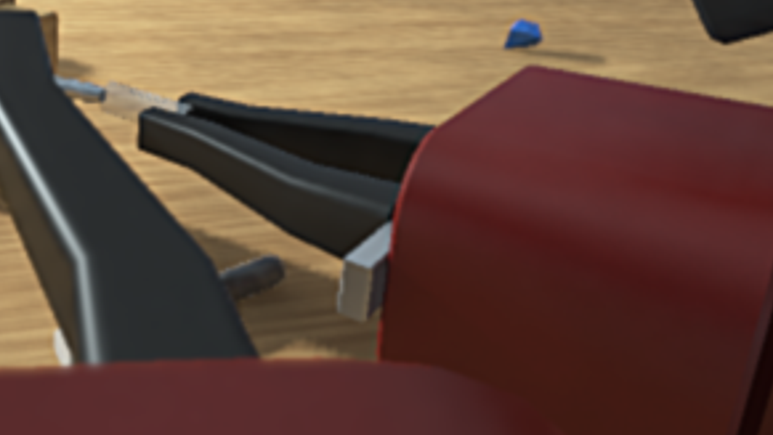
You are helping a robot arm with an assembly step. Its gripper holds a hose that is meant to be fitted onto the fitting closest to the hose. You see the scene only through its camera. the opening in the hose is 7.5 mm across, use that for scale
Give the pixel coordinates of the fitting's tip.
[102, 96]

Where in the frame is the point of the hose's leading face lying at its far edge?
[113, 98]

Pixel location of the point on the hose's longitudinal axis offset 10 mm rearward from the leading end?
[133, 105]

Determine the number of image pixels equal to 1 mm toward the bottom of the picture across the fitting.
3.0

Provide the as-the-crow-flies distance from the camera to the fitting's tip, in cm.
27.2 cm

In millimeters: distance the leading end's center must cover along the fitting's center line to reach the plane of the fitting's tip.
1.3 mm

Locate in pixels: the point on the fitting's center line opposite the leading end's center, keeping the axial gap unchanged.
[106, 96]

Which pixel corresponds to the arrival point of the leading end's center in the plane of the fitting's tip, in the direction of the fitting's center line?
[103, 95]

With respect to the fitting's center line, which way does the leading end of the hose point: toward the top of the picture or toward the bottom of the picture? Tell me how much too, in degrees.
5 degrees up
